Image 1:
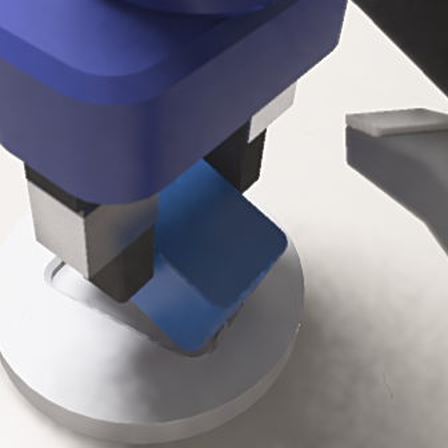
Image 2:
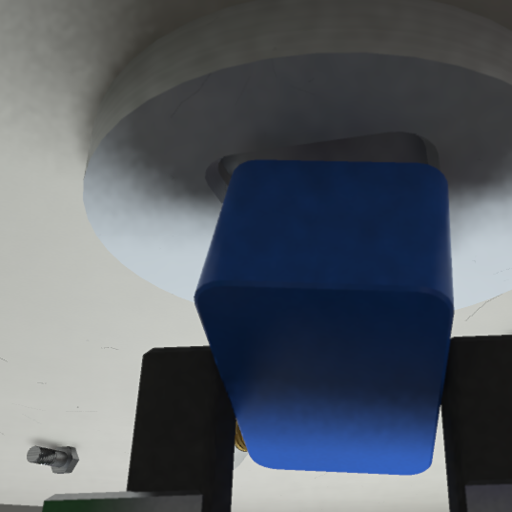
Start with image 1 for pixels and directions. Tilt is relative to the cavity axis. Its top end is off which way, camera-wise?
Toward the camera.

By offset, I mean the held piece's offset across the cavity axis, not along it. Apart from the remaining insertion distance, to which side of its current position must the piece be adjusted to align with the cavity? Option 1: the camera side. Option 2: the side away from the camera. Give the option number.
2

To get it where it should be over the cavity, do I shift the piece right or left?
left

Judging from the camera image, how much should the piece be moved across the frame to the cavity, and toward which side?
2.6 mm toward the left

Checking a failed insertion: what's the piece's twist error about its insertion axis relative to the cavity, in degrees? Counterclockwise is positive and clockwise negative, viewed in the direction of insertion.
-9°

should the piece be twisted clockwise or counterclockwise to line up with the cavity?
counterclockwise

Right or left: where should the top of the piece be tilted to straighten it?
left

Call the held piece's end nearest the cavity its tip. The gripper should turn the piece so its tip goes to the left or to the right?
So the tip goes to the right.
